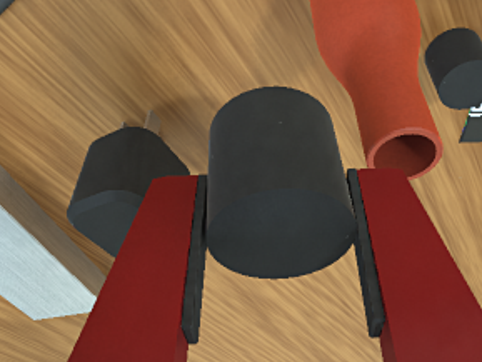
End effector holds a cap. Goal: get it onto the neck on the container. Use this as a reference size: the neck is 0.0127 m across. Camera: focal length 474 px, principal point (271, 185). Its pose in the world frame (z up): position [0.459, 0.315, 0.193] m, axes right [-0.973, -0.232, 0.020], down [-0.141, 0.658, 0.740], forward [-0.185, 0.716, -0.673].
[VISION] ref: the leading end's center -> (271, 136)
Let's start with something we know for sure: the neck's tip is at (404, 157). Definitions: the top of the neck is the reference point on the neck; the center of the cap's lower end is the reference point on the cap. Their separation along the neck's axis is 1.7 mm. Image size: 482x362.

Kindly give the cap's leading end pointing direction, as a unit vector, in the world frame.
[0.05, 0.01, -1.00]

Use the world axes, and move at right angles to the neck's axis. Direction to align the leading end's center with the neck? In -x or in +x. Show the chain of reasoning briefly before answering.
Move right ≈ 20.2 mm, along [-0.89, -0.45, 0.00]
Move away from the camera ≈ 11.5 mm, along [-0.45, 0.89, 0.00]
x: 20.2 × -0.89 + 11.5 × -0.45 = -23.2 mm
Final answer: -x

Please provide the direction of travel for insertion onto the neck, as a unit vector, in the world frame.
[0.00, 0.00, -1.00]

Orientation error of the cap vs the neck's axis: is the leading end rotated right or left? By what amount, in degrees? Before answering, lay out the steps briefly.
Leading end at (271, 136)
10 mm back along its center line: (276, 184)
If it were straight, that would be at (272, 184)
The difference has a component of 3.3 px right
At about 7.1 px/mm, that's 3.3 / 7.1 = 0.5 mm
Its rear end leans asin(0.5 / 10) = 3° that way, so its leading end points left
Final answer: Left, 3°

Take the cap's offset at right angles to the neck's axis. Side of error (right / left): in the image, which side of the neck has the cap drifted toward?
Left

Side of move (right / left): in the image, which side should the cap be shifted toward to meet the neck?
Right

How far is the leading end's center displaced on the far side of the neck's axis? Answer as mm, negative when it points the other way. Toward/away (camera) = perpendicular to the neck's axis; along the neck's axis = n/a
-11.5

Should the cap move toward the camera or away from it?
away

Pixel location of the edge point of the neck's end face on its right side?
(443, 150)

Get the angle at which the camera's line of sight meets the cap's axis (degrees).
42°

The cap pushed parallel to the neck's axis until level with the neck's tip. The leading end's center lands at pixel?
(271, 129)
